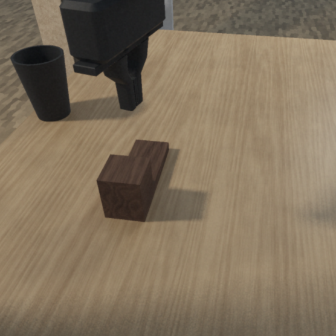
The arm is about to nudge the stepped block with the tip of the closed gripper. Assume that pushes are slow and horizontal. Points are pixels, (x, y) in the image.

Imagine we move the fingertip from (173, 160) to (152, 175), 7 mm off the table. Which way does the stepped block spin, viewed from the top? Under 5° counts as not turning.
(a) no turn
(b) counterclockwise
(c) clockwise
b
